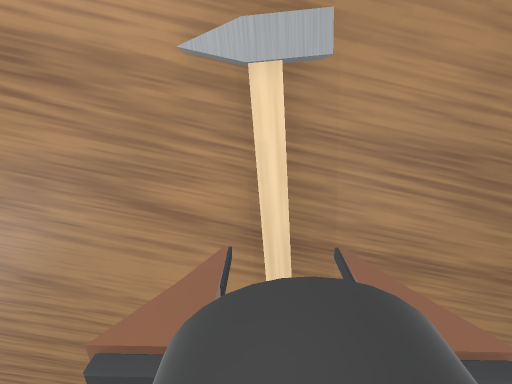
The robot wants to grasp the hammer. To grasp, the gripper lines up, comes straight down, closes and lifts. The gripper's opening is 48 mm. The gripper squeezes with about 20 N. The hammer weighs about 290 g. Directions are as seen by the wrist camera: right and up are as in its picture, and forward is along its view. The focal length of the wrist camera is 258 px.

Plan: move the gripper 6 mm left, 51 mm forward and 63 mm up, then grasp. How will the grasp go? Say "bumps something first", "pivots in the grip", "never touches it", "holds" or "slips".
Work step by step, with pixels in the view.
Open fingertips: (230, 140) and (302, 140)
Their height above the table: 8 mm
Way in: clear.
The fingers overlap it by 9 mm from their tips.
Width at the pads: 19 mm
Once gripped, the pads press on it head-on.
Weight: about 290 g
Center of mass: (269, 63), 46 mm horizontally from the middle of where it's gripped
The pads can hold that.
Answer: holds
